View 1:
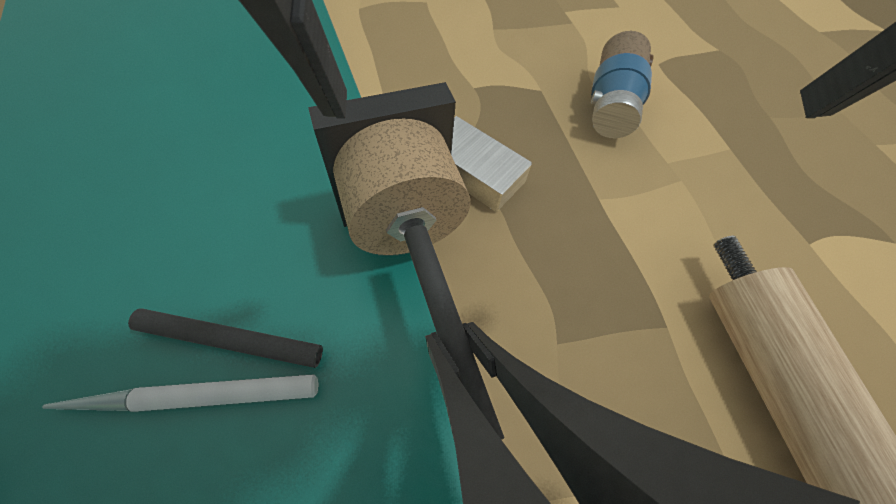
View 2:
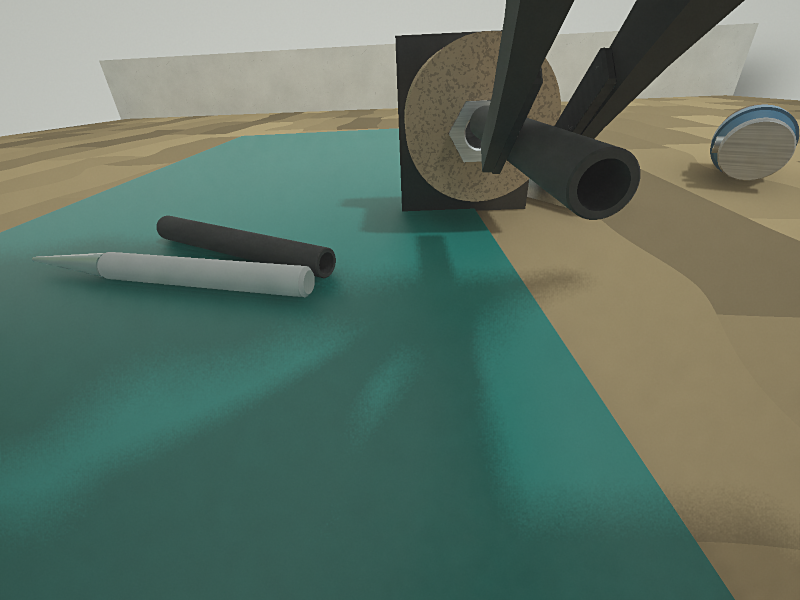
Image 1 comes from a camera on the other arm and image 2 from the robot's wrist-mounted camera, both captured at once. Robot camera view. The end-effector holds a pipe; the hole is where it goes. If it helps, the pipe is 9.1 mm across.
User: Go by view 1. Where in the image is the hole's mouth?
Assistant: (411, 226)

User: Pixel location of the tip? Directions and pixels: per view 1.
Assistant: (415, 232)

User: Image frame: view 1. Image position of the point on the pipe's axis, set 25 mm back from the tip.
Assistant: (435, 289)

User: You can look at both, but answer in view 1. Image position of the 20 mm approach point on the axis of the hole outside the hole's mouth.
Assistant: (427, 270)

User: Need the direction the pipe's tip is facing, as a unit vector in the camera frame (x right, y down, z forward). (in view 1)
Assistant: [-0.32, -0.83, 0.45]

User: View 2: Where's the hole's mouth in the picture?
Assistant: (481, 132)

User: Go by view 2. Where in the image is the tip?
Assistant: (484, 122)

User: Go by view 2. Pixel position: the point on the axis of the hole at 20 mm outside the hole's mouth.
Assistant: (494, 141)

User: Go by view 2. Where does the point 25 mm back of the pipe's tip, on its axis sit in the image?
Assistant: (504, 132)

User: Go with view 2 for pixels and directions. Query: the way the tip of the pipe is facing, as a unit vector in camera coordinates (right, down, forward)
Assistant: [0.00, -0.51, 0.86]

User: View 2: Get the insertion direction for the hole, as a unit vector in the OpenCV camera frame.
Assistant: [0.00, -0.51, 0.86]

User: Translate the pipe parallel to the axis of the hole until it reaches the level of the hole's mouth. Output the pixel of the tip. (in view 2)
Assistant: (481, 120)

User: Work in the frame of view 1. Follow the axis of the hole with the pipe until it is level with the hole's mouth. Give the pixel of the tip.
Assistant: (411, 221)

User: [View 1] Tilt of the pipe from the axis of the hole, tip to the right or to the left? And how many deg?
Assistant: 0°

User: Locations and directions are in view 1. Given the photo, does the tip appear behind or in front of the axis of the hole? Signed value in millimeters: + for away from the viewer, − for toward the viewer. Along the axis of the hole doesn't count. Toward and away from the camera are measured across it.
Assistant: -3

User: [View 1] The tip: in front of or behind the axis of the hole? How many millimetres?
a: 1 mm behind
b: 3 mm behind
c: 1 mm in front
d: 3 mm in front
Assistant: d
